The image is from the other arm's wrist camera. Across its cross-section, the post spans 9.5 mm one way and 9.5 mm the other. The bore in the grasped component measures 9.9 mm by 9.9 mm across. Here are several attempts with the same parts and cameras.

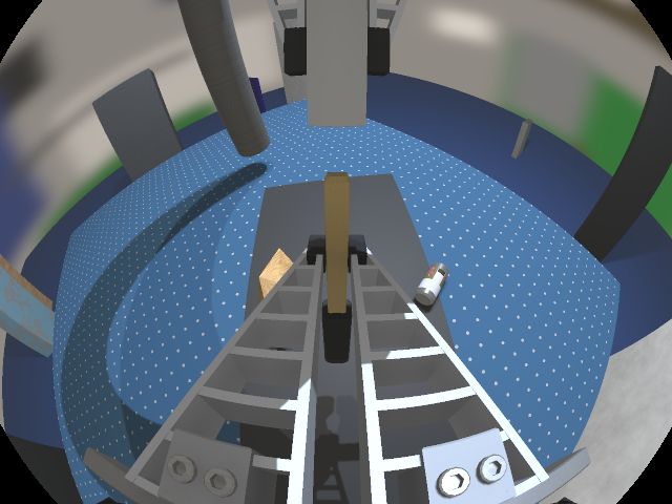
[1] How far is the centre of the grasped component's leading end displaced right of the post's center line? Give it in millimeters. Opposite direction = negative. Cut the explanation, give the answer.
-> 0
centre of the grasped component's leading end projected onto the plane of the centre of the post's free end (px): (336, 174)

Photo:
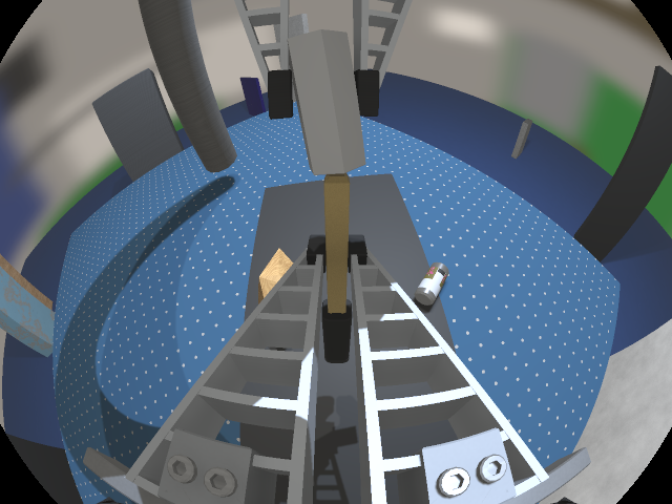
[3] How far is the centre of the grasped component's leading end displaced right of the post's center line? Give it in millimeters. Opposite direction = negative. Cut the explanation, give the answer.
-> 0
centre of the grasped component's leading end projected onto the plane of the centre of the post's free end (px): (336, 174)

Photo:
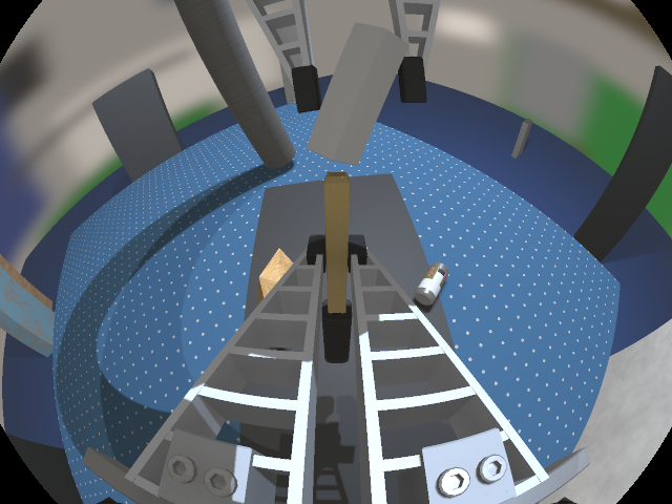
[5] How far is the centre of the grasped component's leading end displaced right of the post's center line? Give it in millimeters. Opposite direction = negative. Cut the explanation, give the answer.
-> -2
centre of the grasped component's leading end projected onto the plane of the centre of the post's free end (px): (332, 173)

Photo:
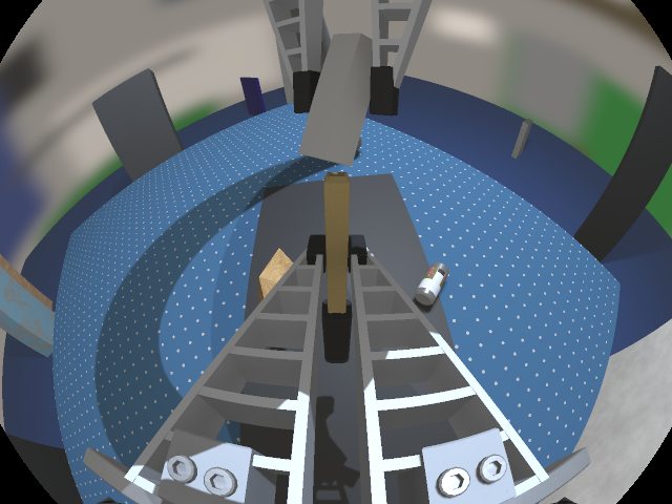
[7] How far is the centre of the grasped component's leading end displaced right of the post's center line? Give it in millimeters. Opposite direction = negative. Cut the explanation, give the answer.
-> -4
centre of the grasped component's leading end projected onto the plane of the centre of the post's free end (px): (325, 174)

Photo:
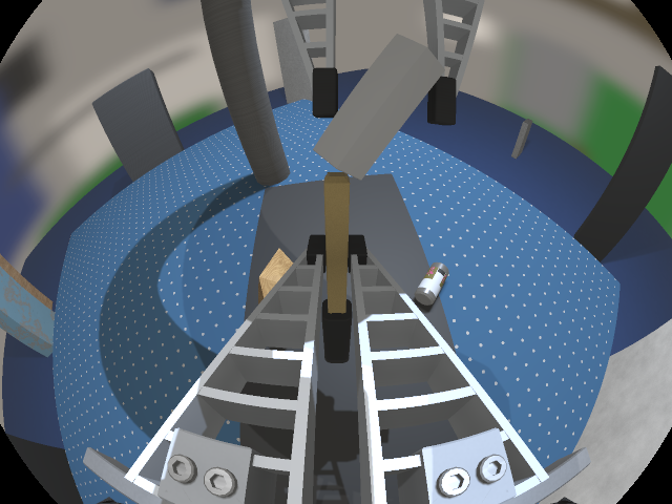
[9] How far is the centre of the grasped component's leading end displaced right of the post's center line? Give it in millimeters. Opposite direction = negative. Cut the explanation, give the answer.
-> 0
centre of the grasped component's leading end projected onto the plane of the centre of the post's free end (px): (337, 177)
